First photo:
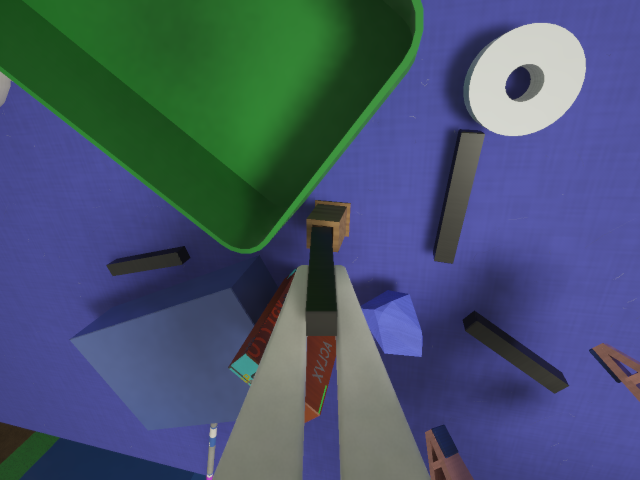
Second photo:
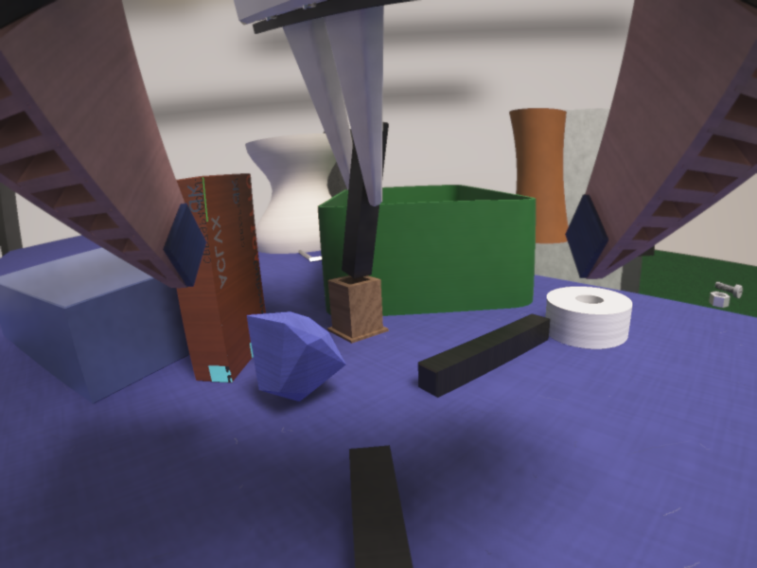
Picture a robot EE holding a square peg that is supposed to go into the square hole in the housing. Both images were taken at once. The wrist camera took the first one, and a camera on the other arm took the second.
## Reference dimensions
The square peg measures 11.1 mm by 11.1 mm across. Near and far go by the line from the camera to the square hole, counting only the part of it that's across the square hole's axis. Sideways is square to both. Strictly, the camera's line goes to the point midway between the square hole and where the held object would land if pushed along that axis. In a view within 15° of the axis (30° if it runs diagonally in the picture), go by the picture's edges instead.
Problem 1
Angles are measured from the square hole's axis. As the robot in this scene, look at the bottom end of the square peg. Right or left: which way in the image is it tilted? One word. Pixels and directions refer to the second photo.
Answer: left
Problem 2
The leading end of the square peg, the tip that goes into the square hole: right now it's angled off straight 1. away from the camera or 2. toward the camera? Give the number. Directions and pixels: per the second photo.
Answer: 1
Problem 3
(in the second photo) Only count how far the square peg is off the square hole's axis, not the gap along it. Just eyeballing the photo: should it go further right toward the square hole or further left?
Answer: It should go further left.
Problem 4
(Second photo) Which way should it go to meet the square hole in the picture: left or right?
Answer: Left
